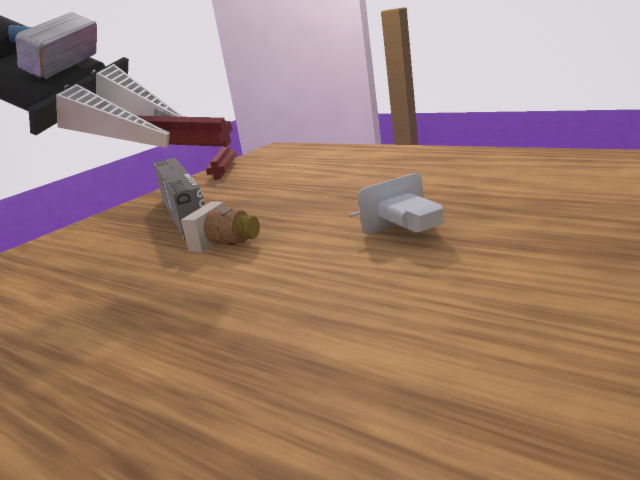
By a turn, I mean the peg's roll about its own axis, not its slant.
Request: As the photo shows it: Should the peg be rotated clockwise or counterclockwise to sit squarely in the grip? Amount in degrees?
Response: 7° clockwise
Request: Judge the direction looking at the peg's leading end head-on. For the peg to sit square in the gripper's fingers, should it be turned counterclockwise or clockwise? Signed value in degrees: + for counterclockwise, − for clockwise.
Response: -7
